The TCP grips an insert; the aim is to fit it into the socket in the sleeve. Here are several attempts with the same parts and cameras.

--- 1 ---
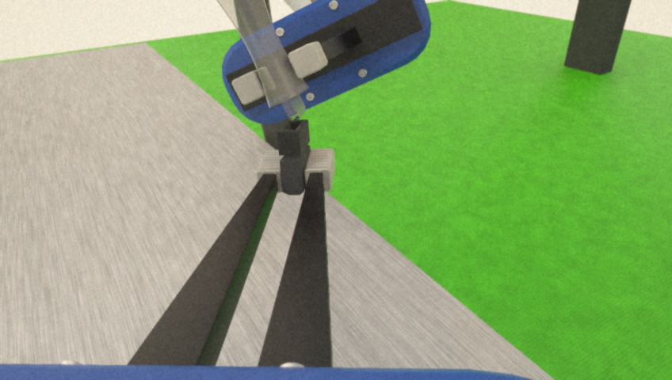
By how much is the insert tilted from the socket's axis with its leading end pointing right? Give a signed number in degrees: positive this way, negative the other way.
+21
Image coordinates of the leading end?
(298, 116)
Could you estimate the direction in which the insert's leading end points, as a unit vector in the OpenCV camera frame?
[0.42, 0.87, 0.27]
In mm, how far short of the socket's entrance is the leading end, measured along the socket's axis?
3.0 mm

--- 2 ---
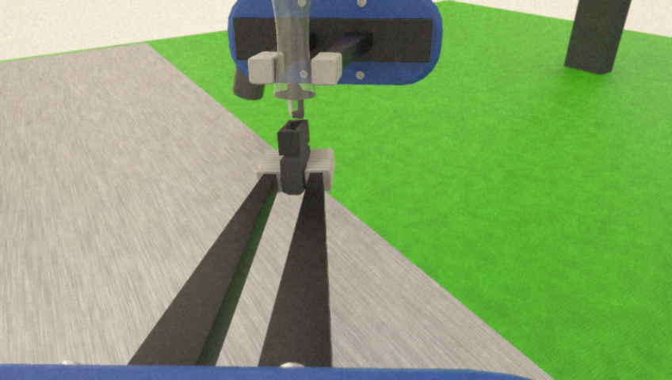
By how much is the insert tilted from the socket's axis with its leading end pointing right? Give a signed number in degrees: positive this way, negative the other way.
-2
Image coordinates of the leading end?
(295, 114)
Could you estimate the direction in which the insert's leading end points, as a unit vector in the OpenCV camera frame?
[0.00, 0.92, 0.40]
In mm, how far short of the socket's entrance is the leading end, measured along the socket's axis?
2.3 mm

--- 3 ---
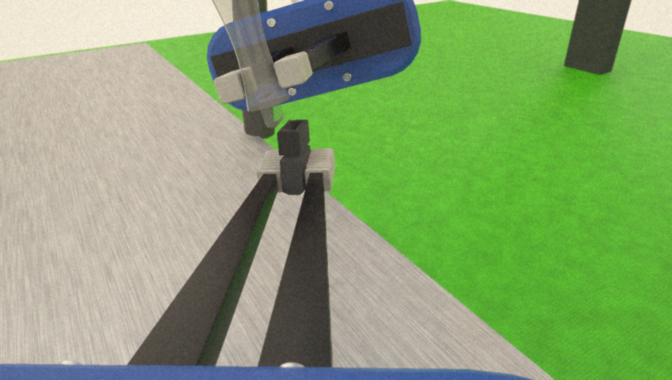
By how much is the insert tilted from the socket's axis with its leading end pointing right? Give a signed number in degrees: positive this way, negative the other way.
+12
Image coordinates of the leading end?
(275, 123)
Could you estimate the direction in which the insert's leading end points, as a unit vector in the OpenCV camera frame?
[0.26, 0.91, 0.33]
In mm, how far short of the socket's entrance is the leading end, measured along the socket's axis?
0.6 mm

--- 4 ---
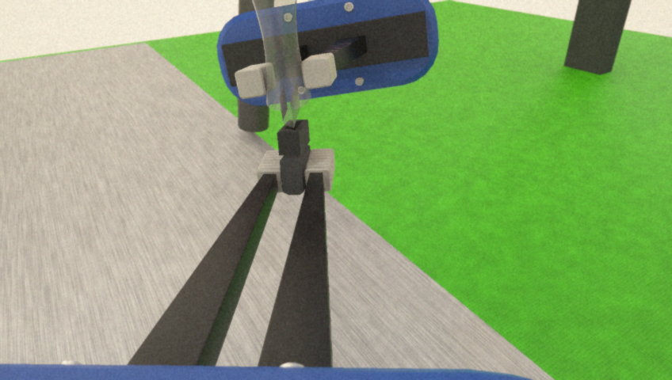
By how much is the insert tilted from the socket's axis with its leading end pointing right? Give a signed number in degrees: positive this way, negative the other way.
+3
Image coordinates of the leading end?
(291, 118)
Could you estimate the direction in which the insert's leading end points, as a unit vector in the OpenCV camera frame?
[0.07, 0.82, 0.57]
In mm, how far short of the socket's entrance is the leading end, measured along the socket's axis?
2.6 mm

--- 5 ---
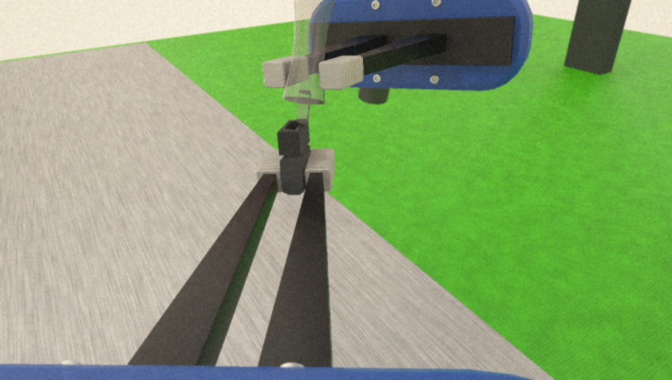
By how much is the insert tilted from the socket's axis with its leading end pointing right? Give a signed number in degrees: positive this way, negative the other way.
-10
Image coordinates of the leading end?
(302, 121)
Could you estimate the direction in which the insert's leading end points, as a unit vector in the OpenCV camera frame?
[-0.12, 0.95, 0.30]
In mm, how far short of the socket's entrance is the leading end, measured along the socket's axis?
0.7 mm

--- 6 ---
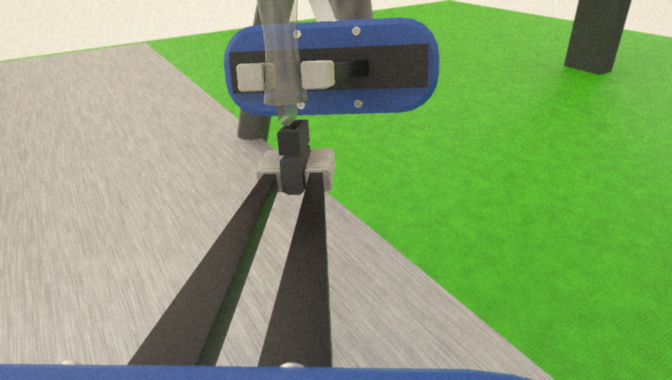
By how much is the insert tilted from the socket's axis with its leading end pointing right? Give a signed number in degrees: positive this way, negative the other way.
0
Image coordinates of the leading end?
(288, 121)
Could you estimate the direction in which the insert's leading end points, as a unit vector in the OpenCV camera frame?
[0.05, 0.94, 0.35]
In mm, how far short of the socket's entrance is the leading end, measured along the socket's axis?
1.5 mm
